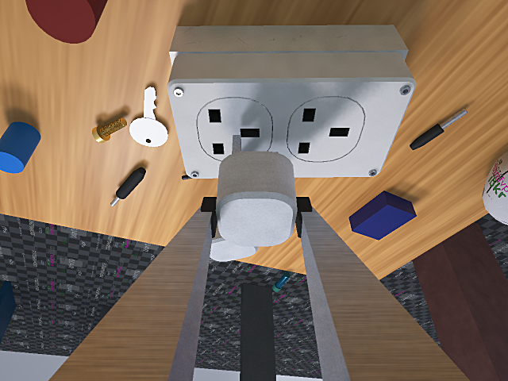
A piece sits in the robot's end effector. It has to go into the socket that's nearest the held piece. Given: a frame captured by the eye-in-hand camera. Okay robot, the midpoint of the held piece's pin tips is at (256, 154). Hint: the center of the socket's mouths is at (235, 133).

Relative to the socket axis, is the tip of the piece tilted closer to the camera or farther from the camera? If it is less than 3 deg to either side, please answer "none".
none
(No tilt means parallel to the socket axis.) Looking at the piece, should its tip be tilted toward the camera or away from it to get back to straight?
away
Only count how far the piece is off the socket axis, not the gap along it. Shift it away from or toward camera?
Toward
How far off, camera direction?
10 mm too far from the camera.
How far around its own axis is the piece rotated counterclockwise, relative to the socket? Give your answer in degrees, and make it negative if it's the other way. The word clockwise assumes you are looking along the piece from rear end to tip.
0.0
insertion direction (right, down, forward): [-0.01, -0.77, 0.64]
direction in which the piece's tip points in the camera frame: [0.00, -0.79, 0.61]
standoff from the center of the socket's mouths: 5 mm
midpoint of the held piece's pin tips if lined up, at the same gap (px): (235, 139)
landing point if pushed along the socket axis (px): (255, 147)
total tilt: 2.4 deg
